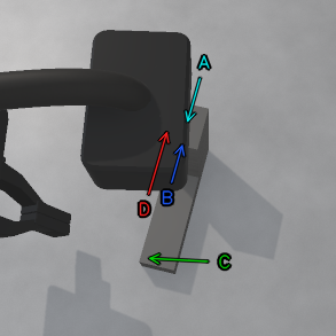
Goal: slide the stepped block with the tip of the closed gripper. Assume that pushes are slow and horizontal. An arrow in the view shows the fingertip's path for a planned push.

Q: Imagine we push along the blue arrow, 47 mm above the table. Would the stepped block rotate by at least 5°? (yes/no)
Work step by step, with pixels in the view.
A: The push goes from [171, 182] to [182, 145].
In the view, it goes mostly up.
The center of mass is at [180, 174]. Projected to the push's height, it's at [178, 160].
The push's line passes through the center of mass.
Pushing up, through the center of mass, slides it with almost no turn.
Answer: no
